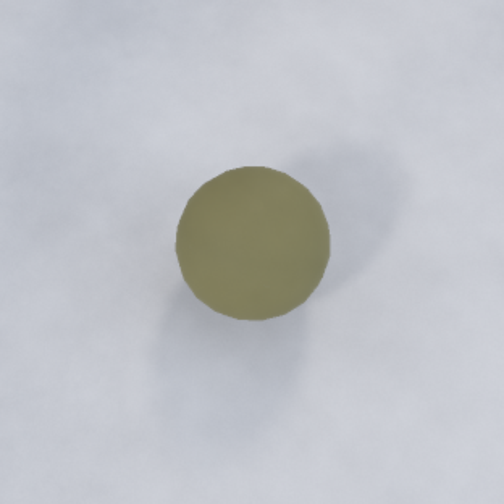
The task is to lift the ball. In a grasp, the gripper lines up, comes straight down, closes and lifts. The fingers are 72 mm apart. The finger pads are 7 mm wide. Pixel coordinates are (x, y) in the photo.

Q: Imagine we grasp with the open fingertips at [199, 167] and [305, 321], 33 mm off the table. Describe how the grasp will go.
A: It's held firmly, and lifts cleanly.
